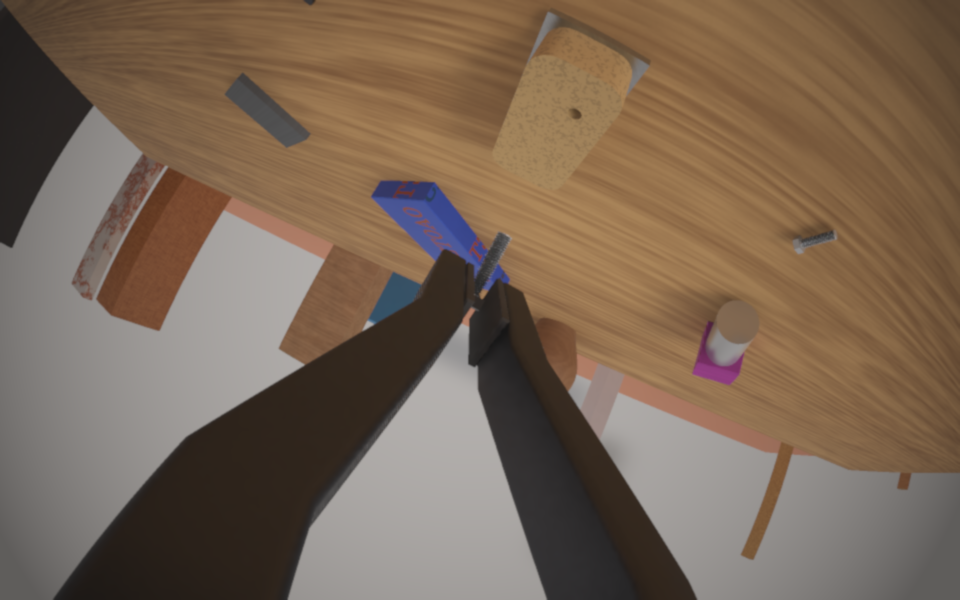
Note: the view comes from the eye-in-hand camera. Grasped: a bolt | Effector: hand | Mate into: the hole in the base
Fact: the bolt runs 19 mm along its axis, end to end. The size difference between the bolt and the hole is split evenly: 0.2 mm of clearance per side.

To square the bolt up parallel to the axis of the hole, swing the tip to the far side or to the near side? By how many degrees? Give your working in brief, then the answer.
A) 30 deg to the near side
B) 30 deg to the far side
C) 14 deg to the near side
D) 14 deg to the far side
Tip at (504, 234)
10 mm back along its center line: (485, 270)
If it were straight, that would be at (488, 269)
The difference has a component of 3.4 px to the far side
At about 1.36 px/mm, that's 3.4 / 1.36 = 2.5 mm
Its tail end leans asin(2.5 / 10) = 14° that way, so its tip points to the near side
Final answer: D

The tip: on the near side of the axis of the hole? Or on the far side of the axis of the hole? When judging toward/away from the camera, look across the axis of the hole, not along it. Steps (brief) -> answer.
Tip at (504, 234), hole at (574, 113)
Gap along the axis ≈ 44.0 mm
Pushed straight in, it lands at (560, 115)
Its miss has a component of 7.3 px to the far side
Scale that way ≈ 2.29 px/mm
Offset = 7.3 / 2.29 = 3.2 mm
Final answer: far side

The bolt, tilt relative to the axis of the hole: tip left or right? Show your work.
Tip at (504, 234)
10 mm back along its center line: (485, 270)
If it were straight, that would be at (488, 269)
The difference has a component of 2.4 px left
At about 4.2 px/mm, that's 2.4 / 4.2 = 0.6 mm
Its tail end leans asin(0.6 / 10) = 3° that way, so its tip points right
Final answer: right
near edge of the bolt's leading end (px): (505, 233)
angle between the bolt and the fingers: 68 deg
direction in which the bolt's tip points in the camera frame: [0.47, -0.88, 0.00]
